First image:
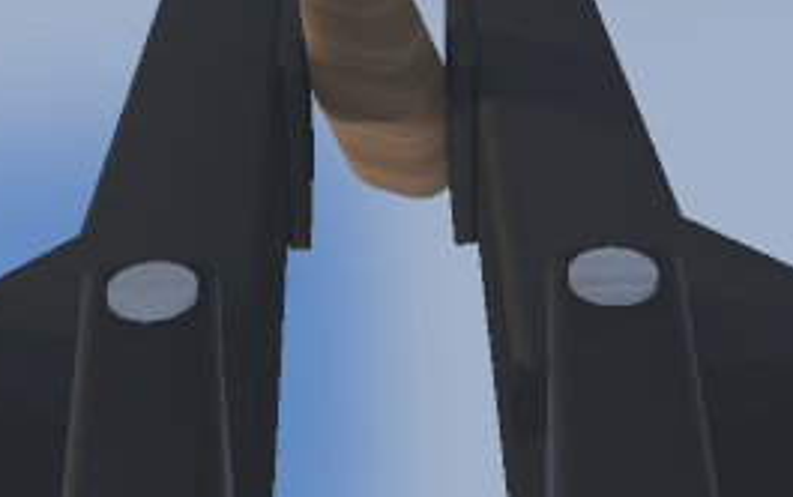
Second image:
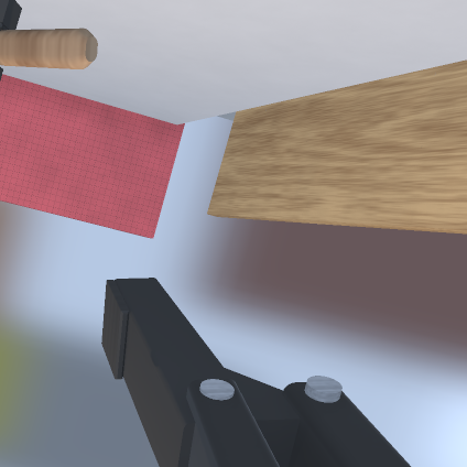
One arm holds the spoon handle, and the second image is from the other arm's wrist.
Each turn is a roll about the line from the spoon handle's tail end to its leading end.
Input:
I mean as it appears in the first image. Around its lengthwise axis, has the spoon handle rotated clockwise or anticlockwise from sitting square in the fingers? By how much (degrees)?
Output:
Clockwise, 18°
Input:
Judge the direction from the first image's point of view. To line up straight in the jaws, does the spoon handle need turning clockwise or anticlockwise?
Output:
Anticlockwise
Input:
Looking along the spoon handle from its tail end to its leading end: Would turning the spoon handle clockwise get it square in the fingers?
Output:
No
